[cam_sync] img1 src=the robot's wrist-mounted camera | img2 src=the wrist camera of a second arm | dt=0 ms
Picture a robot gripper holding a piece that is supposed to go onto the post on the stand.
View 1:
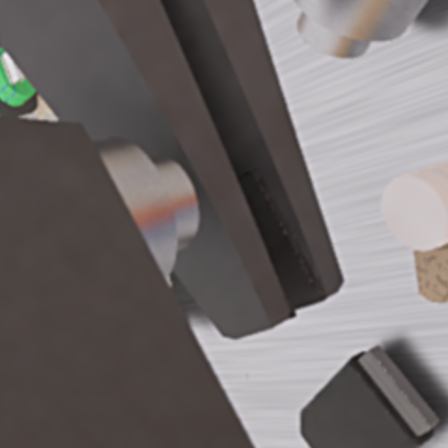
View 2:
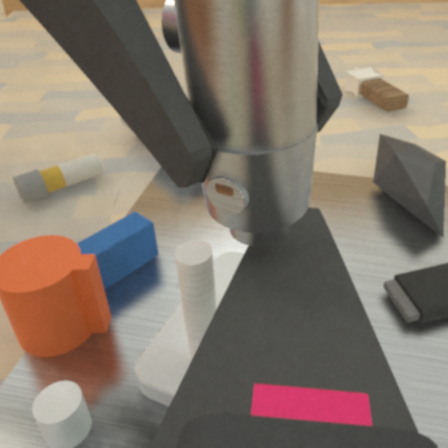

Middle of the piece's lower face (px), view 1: [166, 202]
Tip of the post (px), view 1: [413, 213]
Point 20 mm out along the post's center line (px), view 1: [331, 246]
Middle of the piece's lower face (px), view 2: [260, 226]
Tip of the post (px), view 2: [193, 252]
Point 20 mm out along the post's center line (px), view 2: [188, 207]
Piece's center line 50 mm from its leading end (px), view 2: [249, 60]
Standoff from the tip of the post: 28.2 mm
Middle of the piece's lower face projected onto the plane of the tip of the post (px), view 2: [260, 294]
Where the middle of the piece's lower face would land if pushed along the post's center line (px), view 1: [277, 164]
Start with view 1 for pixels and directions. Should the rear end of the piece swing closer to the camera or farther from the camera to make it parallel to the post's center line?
Farther
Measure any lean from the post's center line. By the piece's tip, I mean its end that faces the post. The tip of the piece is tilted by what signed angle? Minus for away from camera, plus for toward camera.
-2.2°
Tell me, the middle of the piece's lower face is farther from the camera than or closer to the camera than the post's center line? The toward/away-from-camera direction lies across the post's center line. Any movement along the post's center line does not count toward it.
Farther
